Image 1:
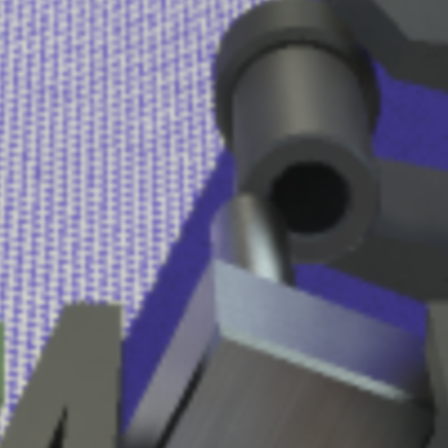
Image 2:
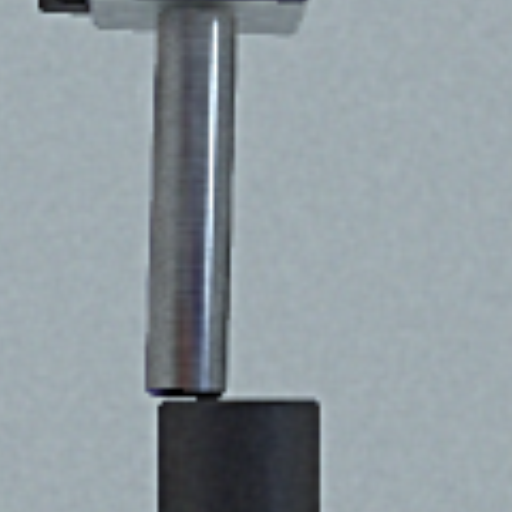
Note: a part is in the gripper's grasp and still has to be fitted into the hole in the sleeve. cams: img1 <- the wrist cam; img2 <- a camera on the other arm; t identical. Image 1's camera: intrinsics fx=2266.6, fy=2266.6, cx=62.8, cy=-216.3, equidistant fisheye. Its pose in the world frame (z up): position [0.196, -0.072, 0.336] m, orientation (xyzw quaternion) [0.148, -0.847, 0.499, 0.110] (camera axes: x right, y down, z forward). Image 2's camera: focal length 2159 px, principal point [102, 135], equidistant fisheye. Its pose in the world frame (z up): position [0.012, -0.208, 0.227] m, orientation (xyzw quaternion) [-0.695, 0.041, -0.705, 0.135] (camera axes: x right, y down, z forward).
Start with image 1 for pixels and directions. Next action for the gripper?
Shift the part 5 mm right and 2 mm towards the camera. Then guide it straight in.
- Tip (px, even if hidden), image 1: [248, 226]
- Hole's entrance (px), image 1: [309, 201]
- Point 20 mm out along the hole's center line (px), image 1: [323, 322]
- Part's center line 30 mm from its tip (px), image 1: [274, 415]
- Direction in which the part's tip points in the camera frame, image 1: [0.02, -0.22, 0.97]
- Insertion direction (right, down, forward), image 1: [0.05, -0.24, 0.97]
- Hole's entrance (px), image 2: [239, 400]
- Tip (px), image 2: [185, 397]
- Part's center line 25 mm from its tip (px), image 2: [196, 44]
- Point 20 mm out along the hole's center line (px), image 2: [239, 110]
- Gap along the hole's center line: 0 mm
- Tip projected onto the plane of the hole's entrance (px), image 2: [185, 400]
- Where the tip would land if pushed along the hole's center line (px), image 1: [248, 225]
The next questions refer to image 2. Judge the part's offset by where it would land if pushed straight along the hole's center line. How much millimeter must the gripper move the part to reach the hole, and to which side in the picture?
4 mm to the right
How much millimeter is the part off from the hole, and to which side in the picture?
4 mm to the left
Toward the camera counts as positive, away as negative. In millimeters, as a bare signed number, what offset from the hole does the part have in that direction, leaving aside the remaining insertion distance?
-3
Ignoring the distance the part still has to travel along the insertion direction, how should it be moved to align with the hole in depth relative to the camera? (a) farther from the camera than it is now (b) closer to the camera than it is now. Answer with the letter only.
b
